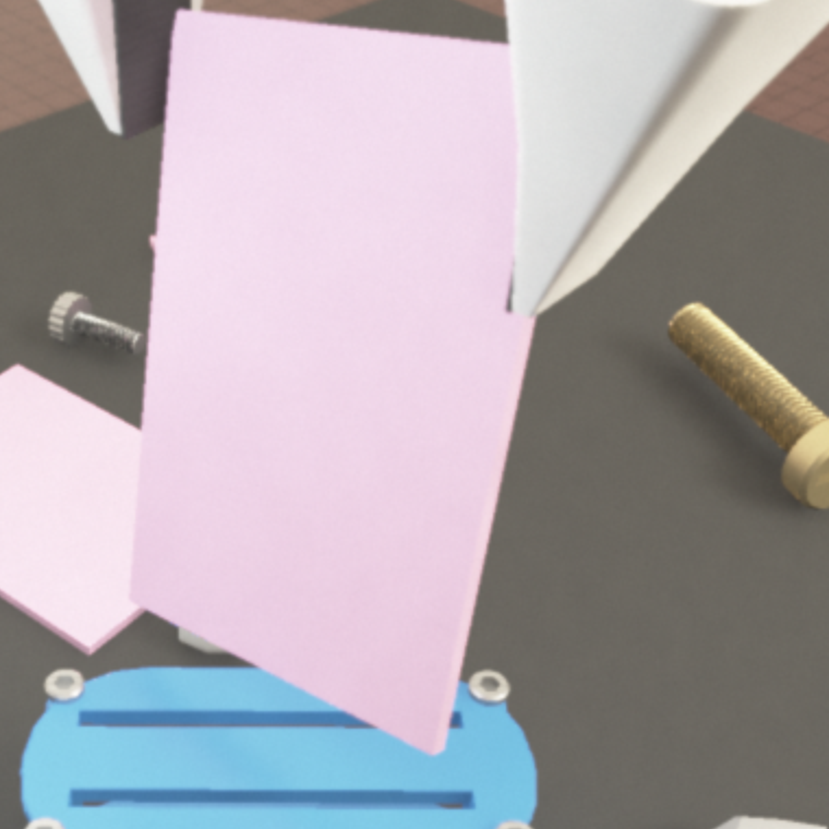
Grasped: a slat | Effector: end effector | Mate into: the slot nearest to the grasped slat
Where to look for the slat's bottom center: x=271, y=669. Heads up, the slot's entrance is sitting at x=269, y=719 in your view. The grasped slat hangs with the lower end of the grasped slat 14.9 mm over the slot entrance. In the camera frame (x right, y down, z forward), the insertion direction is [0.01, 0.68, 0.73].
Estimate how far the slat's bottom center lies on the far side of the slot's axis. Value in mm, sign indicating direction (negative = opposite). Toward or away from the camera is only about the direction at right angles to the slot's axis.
-2.3
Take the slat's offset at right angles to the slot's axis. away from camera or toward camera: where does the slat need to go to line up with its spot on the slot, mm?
away from camera, 2.3 mm
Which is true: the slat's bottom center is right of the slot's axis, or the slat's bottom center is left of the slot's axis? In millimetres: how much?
Right, 0.1 mm
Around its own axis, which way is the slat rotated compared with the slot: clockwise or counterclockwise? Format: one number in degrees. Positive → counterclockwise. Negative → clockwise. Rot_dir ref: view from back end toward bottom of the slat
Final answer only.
-43
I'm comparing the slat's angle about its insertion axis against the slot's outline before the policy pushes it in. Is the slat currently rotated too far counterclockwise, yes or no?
No.
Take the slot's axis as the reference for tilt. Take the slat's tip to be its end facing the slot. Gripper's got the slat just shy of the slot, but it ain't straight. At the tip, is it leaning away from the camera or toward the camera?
Toward
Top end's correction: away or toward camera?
toward
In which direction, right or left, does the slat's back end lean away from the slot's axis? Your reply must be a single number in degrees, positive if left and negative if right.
-6
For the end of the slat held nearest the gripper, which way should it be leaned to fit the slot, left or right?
left
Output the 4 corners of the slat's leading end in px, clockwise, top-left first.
x=128, y=601, x=140, y=597, x=442, y=750, x=432, y=756
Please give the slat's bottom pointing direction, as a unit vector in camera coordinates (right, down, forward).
[-0.10, 0.89, 0.44]
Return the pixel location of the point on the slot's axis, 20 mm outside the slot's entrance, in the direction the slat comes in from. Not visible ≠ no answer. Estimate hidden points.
x=271, y=635
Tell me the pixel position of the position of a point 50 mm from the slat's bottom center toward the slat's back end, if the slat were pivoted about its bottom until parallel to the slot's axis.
x=278, y=402
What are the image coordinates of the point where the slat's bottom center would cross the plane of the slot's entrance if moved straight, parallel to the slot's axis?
x=270, y=730
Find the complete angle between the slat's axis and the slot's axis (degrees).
22°
